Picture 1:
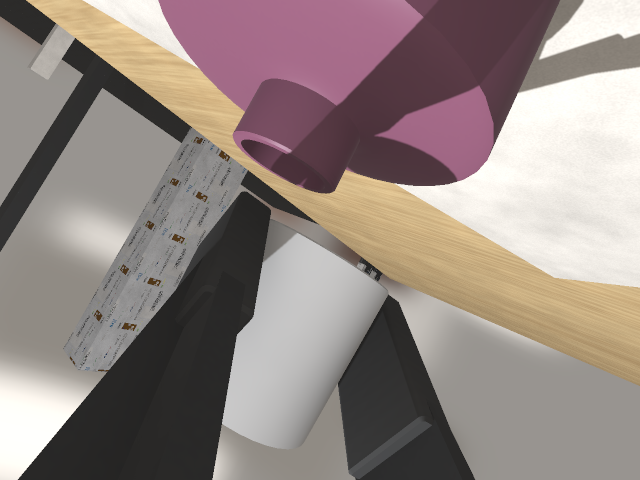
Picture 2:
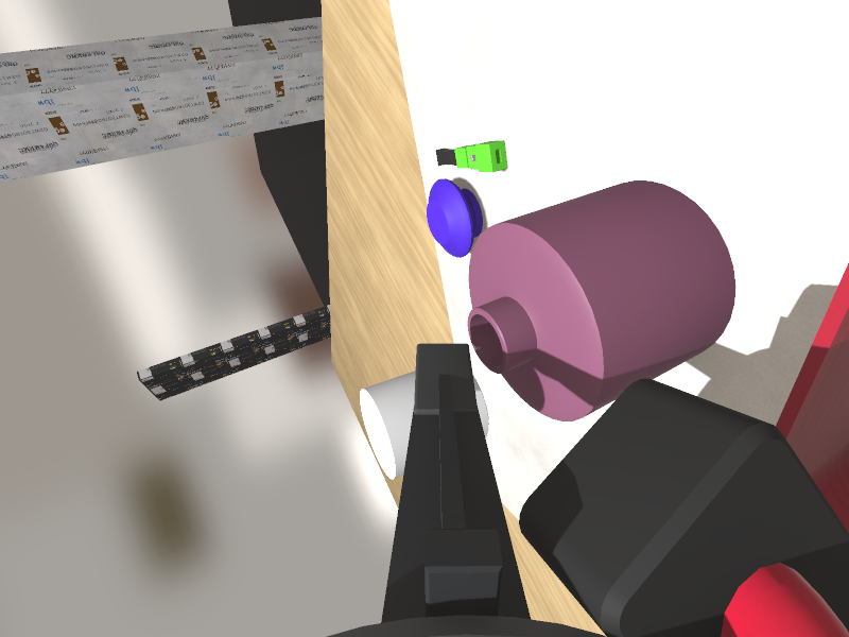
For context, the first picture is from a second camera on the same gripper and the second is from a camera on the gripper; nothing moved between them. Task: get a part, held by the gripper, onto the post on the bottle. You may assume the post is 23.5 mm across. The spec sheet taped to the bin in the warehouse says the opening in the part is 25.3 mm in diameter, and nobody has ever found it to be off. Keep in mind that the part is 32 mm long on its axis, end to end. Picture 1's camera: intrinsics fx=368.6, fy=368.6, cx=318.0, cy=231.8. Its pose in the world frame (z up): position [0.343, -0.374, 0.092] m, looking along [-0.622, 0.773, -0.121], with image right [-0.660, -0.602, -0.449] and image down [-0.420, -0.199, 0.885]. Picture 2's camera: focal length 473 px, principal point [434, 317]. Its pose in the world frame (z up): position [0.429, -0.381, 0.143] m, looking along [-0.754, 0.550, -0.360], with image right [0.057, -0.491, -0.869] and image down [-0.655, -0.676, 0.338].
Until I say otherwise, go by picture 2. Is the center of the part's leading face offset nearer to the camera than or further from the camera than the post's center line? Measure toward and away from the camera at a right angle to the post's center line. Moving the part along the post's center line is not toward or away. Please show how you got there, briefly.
Picture 2: leading end at [465, 399], post at [485, 341]
Picture 1: leading end at [326, 255], post at [283, 166]
Let g be the gap along the axis, d the offset away from picture 2's camera, and s the offset downward in picture 2
s ≈ 14.6 mm
In picture 2 it looks 13.8 mm out along the axis: 0.9 g + 0.43 d - 0.02 s = 13.8
In picture 1 it looks 16.1 mm across the axis (right is positive): 0.55 d + 0.84 s = 16.1
Solving: g = 12.3 mm, d = 7.0 mm
Final answer: Further
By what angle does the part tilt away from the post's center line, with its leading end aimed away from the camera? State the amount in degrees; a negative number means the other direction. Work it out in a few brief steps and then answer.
Leading end at [465, 399]
30 mm back along its center line: [381, 431]
If it were straight, that would be at [383, 438]
The difference has a component of 0.6 px nearer to the camera
At about 0.59 px/mm, that's 0.6 / 0.59 = 1.0 mm
Its tail end leans asin(1.0 / 30) = 2° that way, so its leading end points further from the camera
Final answer: 2
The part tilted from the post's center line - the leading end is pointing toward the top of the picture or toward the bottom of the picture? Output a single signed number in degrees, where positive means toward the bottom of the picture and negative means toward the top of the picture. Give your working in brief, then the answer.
Leading end at [465, 399]
30 mm back along its center line: [381, 431]
If it were straight, that would be at [383, 438]
The difference has a component of 7.0 px toward the top of the picture
At about 3.29 px/mm, that's 7.0 / 3.29 = 2.1 mm
Its tail end leans asin(2.1 / 30) = 4° that way, so its leading end points toward the bottom of the picture
Final answer: 4
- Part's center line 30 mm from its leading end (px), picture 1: [246, 388]
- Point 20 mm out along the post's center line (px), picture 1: [236, 253]
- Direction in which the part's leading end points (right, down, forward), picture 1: [0.52, -0.85, 0.12]
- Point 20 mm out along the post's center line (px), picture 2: [433, 364]
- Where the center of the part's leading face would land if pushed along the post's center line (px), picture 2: [496, 384]
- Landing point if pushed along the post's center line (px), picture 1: [353, 202]
